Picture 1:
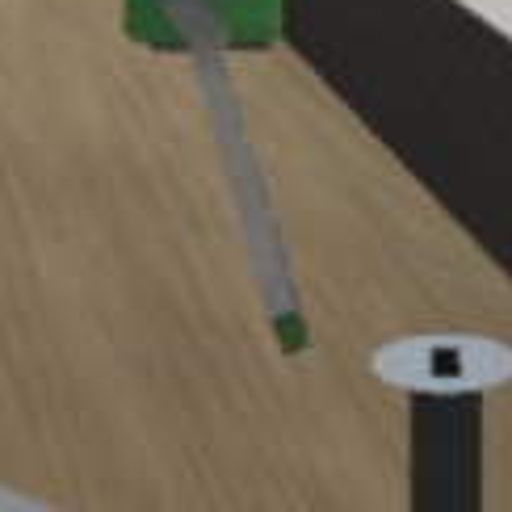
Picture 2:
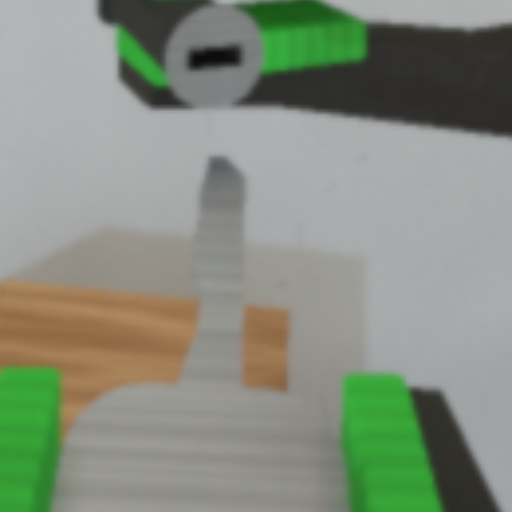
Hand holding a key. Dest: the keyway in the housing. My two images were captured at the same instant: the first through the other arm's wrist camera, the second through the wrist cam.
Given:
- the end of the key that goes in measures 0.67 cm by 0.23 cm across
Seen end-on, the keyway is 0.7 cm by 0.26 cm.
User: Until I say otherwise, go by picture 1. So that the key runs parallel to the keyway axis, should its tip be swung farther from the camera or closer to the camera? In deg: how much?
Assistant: farther, 22.9°
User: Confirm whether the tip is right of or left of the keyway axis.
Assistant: left
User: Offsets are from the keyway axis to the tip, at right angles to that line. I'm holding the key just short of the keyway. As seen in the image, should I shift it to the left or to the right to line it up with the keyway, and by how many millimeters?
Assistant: To the right, 12.5 mm
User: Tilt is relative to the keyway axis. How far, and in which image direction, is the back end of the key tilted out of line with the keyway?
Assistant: 19.8° to the left
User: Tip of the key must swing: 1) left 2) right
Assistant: 1
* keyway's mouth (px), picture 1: (445, 362)
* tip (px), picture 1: (298, 351)
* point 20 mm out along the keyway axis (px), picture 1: (445, 124)
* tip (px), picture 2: (217, 163)
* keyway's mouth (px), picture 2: (215, 57)
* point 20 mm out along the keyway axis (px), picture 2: (279, 115)
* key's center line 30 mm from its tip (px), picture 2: (206, 397)
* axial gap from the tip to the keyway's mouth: 1.0 mm
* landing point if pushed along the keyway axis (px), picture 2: (215, 160)
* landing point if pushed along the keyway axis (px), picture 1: (298, 363)
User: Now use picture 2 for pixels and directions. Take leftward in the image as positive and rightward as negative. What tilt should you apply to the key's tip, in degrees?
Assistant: 20.5°
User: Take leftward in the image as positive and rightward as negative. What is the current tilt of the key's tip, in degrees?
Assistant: -20.5°
